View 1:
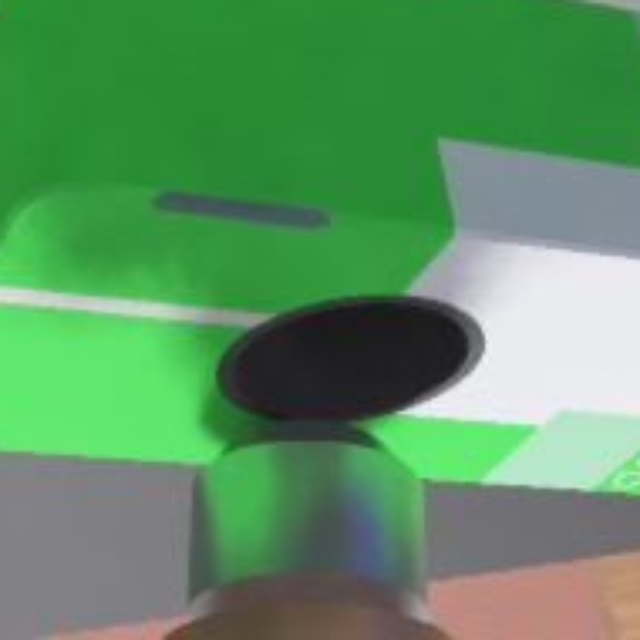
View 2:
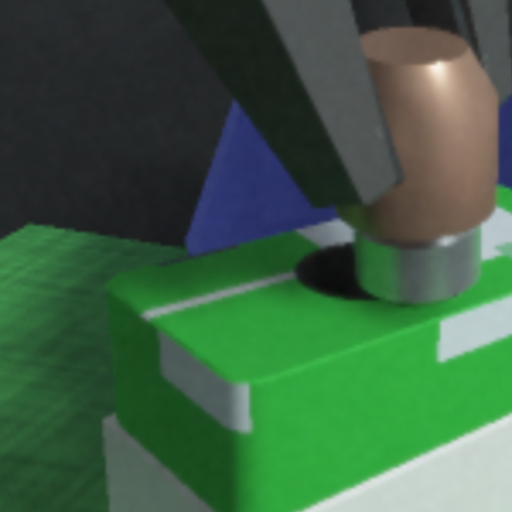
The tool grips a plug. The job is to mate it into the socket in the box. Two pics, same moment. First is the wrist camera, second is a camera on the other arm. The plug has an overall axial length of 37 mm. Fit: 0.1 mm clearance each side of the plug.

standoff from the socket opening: 1.8 mm
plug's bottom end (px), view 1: (306, 454)
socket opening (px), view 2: (366, 269)
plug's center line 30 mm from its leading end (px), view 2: (413, 96)
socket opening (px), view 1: (351, 362)
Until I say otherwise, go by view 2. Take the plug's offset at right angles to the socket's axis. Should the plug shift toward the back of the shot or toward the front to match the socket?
Toward the back
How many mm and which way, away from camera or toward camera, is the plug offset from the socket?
8.4 mm toward the camera.
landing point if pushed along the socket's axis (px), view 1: (303, 430)
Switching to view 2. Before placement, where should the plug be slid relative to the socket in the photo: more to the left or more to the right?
It should be slid more to the left.
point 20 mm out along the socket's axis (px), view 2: (368, 146)
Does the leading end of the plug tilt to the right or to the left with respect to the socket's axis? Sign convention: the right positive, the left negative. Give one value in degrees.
3
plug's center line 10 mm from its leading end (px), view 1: (307, 596)
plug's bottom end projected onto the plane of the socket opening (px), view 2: (419, 295)
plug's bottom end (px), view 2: (420, 284)
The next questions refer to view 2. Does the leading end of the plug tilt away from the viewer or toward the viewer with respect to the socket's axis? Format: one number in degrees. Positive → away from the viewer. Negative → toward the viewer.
6
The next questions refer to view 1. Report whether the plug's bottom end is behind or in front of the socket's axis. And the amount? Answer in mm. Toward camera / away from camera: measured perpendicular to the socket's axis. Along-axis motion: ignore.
behind, 10.6 mm
